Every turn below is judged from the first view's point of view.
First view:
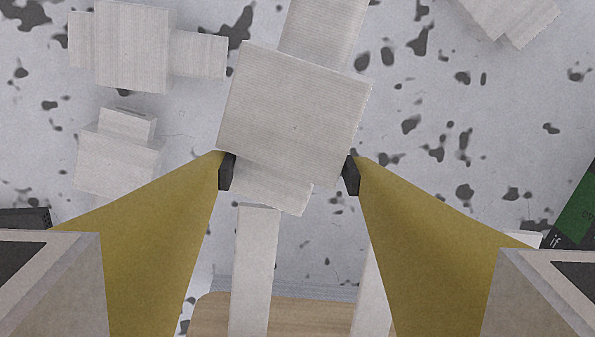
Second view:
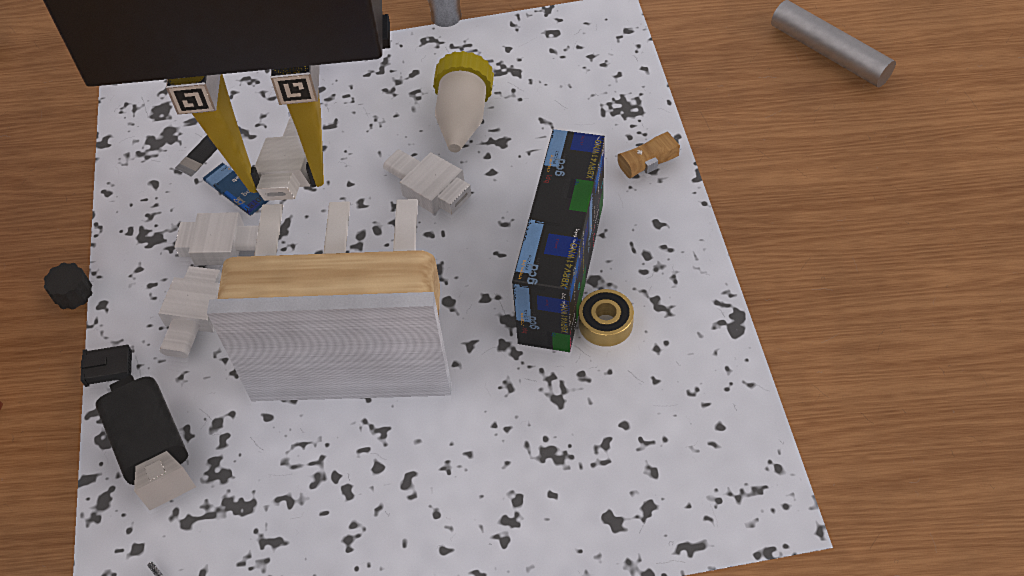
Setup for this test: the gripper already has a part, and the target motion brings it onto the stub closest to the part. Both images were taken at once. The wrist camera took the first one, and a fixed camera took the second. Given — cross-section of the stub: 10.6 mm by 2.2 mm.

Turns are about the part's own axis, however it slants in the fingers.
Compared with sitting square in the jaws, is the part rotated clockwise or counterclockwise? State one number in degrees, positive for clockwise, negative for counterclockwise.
13
